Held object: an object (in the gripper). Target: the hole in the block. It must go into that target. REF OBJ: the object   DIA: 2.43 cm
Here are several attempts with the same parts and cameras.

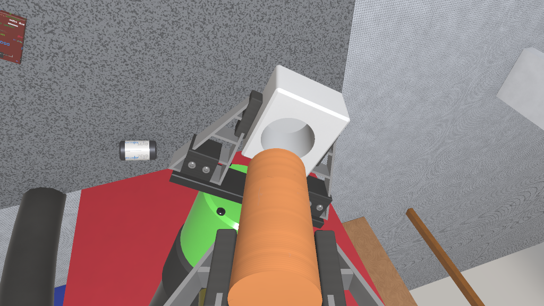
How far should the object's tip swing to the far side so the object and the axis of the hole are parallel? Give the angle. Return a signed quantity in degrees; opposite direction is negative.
-9

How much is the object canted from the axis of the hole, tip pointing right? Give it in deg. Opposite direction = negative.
0

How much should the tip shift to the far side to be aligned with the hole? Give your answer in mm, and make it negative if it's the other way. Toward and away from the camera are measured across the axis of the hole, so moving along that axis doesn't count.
+4.5

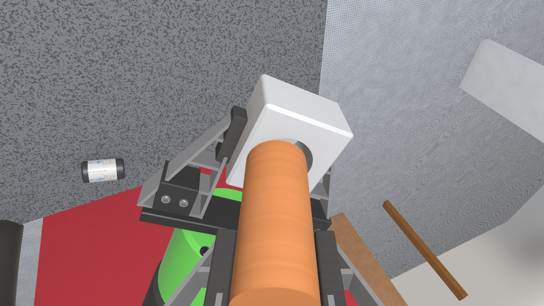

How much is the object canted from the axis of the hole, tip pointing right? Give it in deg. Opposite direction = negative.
+6

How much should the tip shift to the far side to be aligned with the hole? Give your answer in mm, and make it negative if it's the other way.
+2.0

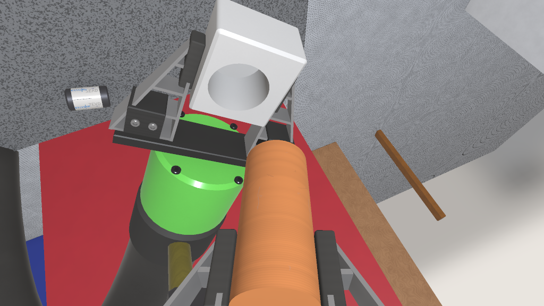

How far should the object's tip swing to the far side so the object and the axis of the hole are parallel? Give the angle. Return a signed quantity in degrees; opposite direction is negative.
-13

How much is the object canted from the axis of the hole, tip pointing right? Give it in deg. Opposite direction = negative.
+6

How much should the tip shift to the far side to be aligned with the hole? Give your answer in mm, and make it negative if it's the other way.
-11.8

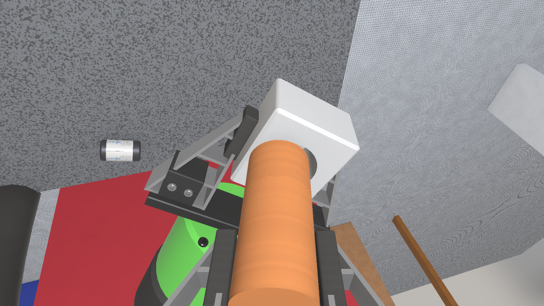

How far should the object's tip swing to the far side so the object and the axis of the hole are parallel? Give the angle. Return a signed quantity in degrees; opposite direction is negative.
0

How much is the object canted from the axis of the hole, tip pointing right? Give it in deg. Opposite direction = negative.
+1

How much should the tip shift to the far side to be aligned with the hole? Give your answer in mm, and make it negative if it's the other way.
+4.9

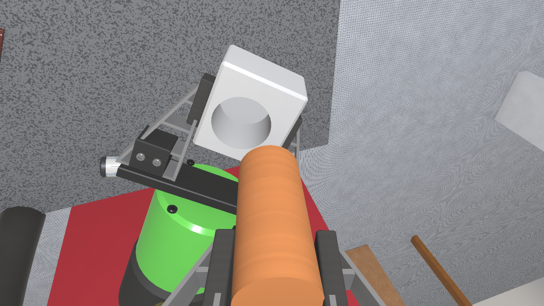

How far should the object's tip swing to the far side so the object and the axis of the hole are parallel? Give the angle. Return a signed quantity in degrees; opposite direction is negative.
-1

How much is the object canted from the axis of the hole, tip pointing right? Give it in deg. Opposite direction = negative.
-4

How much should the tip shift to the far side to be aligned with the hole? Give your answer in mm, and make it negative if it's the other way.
-8.3

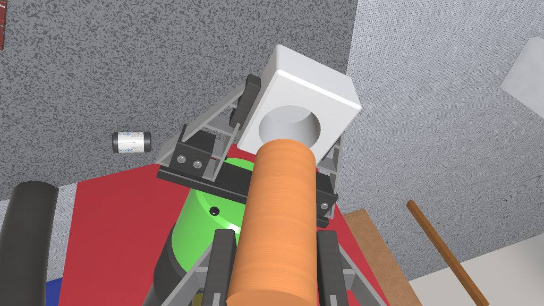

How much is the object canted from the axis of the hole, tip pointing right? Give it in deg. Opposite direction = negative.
+5

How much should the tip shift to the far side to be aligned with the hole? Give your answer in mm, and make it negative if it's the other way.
-3.5

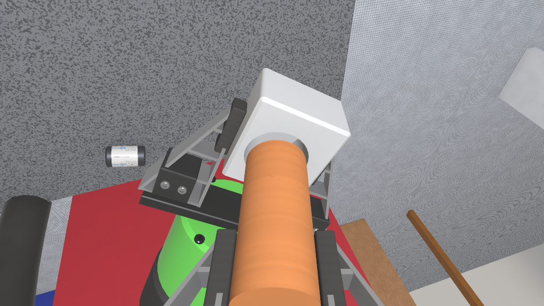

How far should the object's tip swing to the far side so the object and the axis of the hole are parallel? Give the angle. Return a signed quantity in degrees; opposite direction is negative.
0

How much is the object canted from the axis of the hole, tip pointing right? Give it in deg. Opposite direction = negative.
0

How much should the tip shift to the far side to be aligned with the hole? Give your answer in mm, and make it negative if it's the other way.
0.0

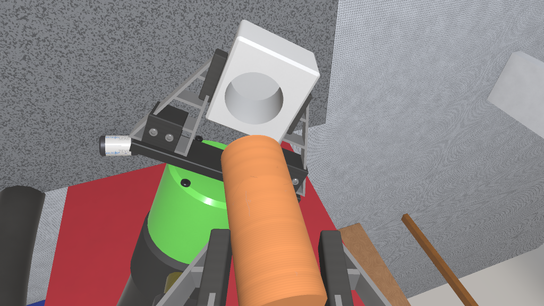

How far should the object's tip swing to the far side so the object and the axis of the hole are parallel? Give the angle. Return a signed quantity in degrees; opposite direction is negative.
+8

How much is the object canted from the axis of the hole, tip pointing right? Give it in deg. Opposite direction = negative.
-12

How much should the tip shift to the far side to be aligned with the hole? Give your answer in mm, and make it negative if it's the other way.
-8.2
